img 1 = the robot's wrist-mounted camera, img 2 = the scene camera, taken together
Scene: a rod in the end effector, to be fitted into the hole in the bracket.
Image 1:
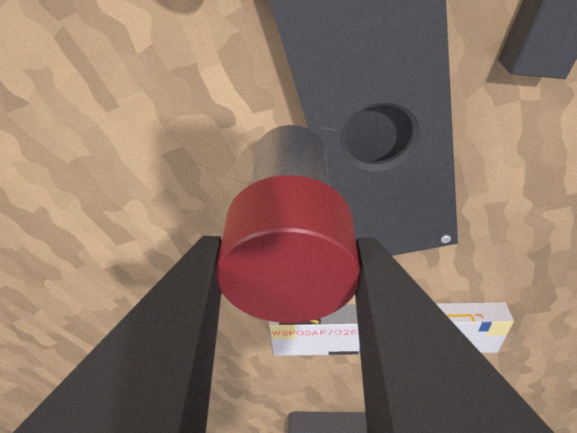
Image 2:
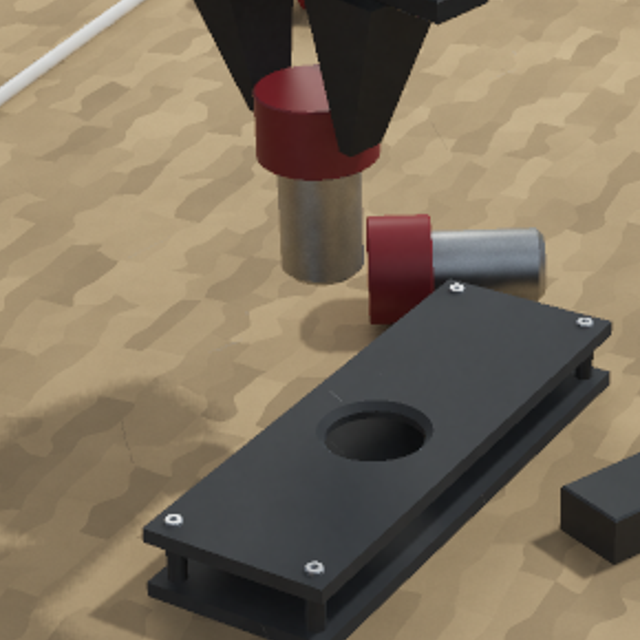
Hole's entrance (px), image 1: (379, 139)
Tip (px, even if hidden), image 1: (290, 152)
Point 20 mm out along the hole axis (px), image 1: (388, 170)
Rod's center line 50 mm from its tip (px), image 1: (288, 278)
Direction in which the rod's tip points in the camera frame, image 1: [0.01, -0.66, 0.75]
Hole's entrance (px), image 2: (374, 430)
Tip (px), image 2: (322, 269)
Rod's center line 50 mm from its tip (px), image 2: (315, 91)
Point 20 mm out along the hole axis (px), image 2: (372, 362)
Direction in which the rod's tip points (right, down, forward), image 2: [0.04, 0.86, 0.51]
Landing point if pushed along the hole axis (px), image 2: (326, 366)
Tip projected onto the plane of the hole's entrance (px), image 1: (291, 107)

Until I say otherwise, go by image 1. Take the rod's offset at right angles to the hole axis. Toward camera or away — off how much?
19.1 mm toward the camera.

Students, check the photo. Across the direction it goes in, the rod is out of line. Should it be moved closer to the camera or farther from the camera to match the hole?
Farther

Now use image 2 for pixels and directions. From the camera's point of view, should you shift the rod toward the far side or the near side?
The near side
